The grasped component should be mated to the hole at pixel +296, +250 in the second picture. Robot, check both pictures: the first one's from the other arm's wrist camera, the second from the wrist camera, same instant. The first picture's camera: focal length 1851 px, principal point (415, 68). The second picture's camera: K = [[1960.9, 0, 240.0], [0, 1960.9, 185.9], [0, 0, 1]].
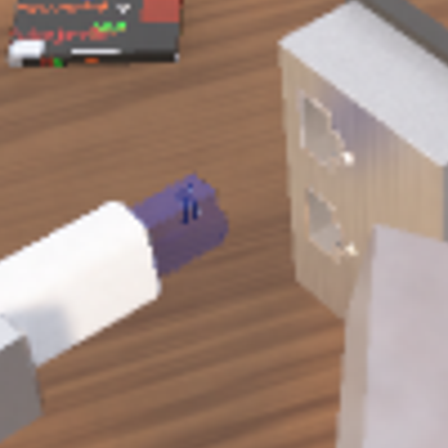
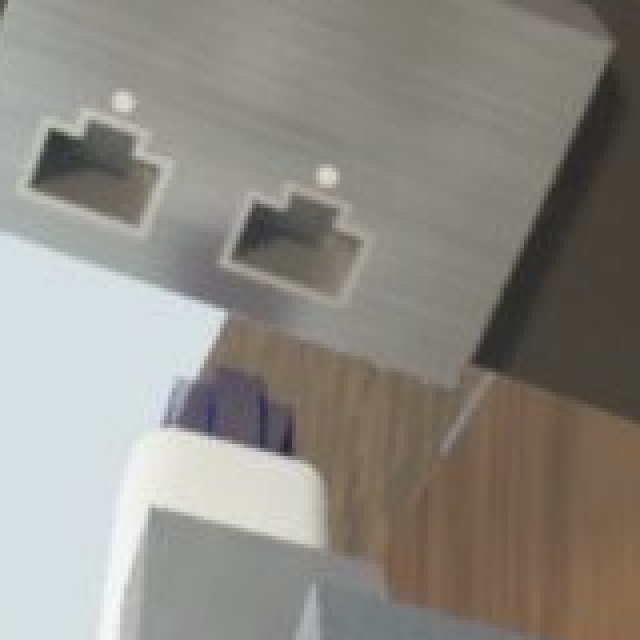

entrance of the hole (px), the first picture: (321, 223)
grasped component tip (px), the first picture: (209, 207)
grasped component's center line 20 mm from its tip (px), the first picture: (112, 262)
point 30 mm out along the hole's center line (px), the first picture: (180, 310)
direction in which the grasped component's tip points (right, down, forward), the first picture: [0.76, -0.42, 0.49]
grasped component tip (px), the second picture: (225, 419)
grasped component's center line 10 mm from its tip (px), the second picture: (223, 470)
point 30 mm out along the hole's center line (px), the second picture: (305, 373)
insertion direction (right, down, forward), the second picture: [0.00, -0.32, 0.95]
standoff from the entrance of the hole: 13 mm
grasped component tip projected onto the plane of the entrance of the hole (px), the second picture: (227, 363)
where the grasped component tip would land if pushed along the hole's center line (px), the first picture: (269, 172)
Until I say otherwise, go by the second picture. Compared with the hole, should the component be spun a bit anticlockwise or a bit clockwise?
clockwise
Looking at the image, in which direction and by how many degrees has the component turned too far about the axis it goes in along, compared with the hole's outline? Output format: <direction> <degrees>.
counterclockwise 5
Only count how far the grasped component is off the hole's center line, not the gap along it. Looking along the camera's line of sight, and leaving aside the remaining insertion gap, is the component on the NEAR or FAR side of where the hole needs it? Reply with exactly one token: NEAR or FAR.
FAR
